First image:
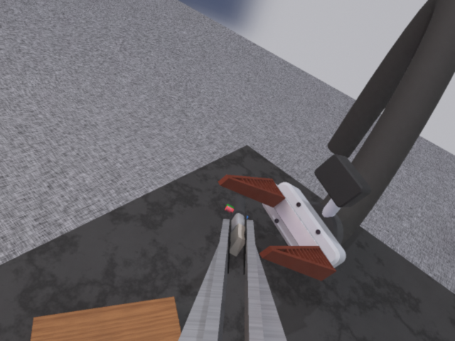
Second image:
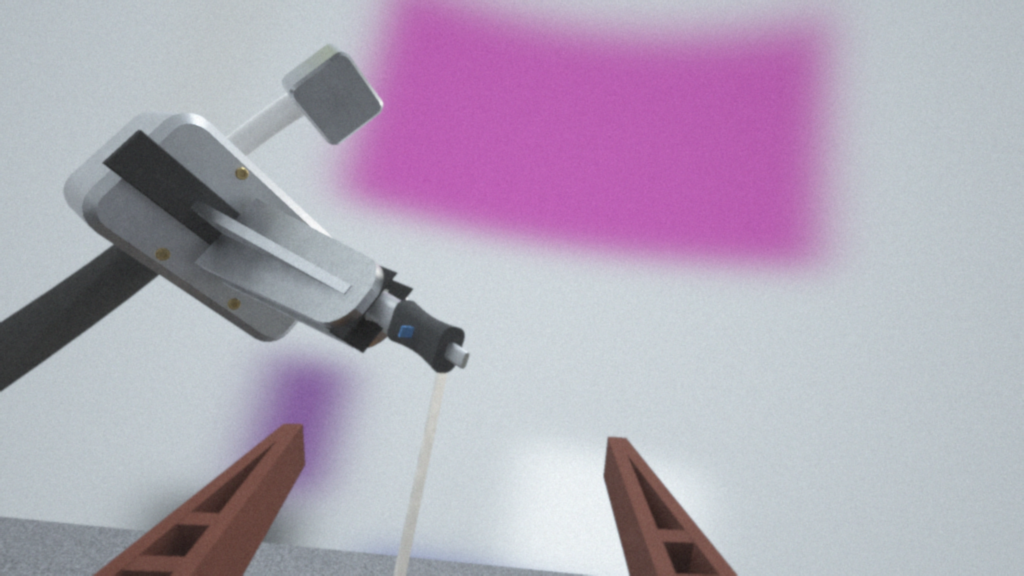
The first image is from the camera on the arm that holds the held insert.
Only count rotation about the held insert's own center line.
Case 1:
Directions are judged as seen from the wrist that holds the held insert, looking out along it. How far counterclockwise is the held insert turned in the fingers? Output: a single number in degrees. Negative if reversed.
-29
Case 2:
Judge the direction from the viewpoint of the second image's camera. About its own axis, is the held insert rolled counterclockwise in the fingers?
yes
